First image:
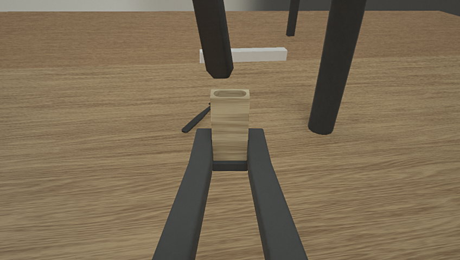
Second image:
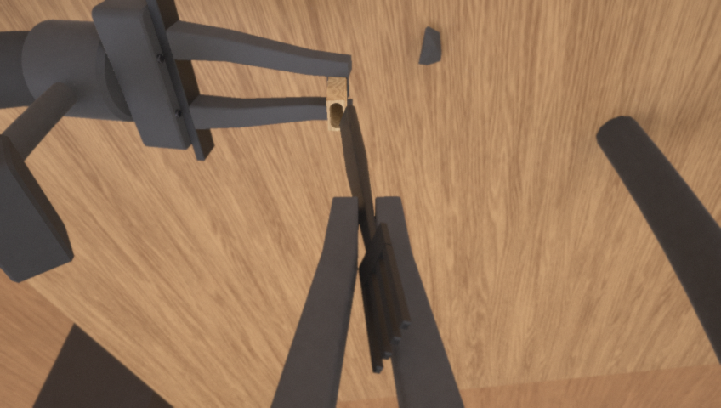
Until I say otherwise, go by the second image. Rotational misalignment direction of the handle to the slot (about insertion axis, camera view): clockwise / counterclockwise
clockwise
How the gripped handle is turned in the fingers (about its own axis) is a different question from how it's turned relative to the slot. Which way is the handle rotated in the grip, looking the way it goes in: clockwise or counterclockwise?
clockwise
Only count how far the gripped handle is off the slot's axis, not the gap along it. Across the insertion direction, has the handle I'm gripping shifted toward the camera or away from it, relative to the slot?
It has shifted toward the camera.
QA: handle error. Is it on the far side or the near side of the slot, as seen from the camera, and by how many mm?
Near side, 4.3 mm
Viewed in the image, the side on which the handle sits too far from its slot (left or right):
Right
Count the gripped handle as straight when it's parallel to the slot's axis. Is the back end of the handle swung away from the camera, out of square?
No
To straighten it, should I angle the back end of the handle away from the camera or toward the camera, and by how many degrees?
Away from the camera, 9.0 degrees
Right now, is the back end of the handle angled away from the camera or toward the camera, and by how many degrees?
Toward the camera, 9.0 degrees
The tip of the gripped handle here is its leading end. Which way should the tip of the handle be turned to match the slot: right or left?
Right
